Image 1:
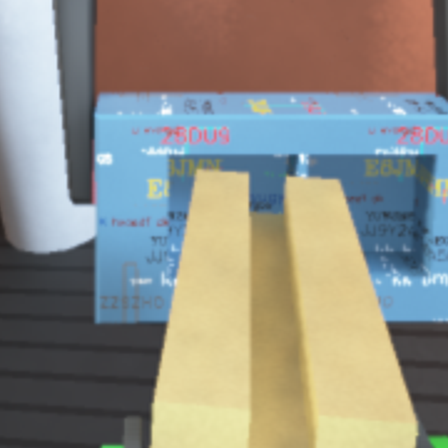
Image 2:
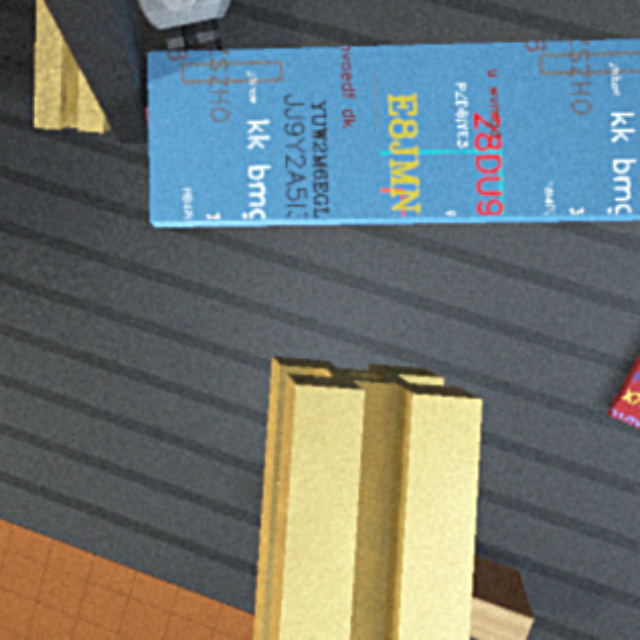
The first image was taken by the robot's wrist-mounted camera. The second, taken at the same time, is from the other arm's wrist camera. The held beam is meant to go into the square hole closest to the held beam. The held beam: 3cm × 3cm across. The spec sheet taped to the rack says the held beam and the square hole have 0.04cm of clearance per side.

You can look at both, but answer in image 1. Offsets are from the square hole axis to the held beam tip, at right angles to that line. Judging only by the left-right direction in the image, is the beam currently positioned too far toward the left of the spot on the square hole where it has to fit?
No

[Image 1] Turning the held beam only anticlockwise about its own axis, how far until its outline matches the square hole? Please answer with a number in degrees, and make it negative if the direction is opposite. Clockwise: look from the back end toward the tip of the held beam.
3

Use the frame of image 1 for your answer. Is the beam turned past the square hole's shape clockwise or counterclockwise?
clockwise

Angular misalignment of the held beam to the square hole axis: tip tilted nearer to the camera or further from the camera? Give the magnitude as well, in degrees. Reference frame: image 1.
further, 2°

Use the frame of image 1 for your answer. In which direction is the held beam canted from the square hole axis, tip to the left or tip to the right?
right

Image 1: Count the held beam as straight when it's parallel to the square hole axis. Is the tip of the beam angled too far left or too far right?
Too far right

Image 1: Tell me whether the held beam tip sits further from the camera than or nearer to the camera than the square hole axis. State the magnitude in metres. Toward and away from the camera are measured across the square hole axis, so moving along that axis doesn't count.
nearer, 0.0014 m

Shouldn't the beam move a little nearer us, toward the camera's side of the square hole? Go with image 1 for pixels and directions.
No
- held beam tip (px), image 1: [262, 242]
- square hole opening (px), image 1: [232, 217]
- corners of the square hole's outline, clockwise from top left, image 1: [168, 154], [298, 154], [294, 278], [167, 278]
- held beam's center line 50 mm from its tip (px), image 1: [266, 333]
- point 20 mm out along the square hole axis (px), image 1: [239, 243]
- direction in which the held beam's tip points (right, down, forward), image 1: [0.07, -0.18, 0.98]
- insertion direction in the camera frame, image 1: [-0.02, -0.19, 0.98]
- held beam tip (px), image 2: [367, 375]
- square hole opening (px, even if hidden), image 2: [336, 222]
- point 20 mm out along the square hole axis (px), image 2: [339, 332]
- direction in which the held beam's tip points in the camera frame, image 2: [0.08, -1.00, 0.05]
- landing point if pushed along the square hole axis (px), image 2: [362, 222]
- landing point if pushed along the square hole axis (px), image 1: [250, 206]

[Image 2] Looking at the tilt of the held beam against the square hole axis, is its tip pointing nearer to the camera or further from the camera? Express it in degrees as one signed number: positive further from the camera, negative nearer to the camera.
1
